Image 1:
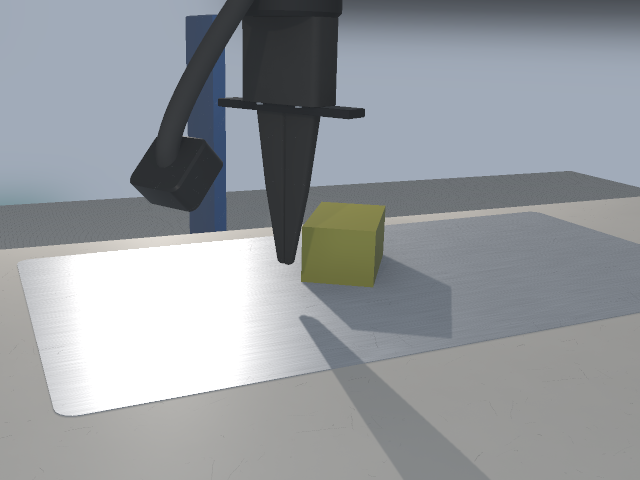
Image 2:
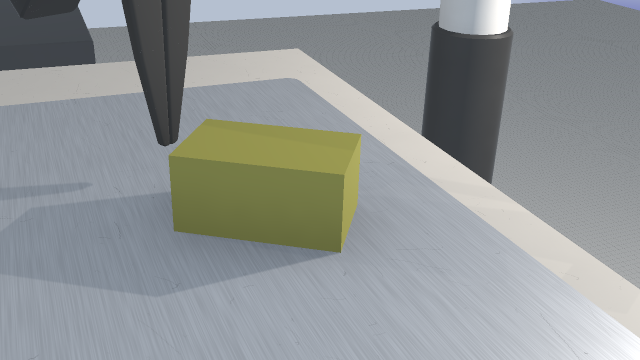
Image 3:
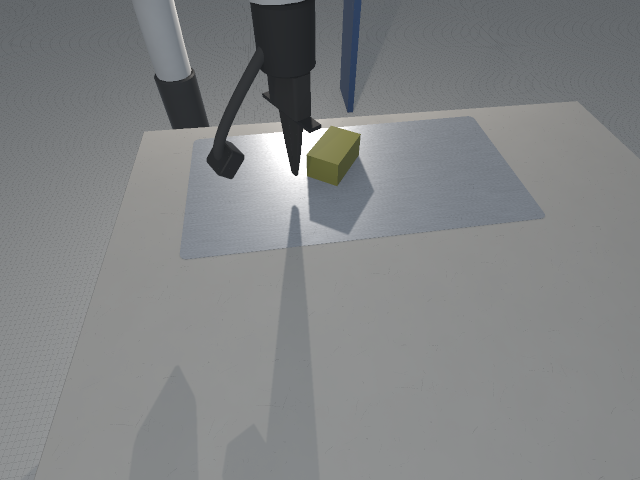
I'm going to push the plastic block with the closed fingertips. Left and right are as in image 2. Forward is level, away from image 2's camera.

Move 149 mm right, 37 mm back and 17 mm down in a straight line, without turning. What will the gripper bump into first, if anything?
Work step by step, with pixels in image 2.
Path of the gripper's tip: (168, 143) to (411, 200)
Height above the table: 23 mm to 6 mm
After 28 mm, a finger hits the plastic block at (207, 119).
Answer: The plastic block
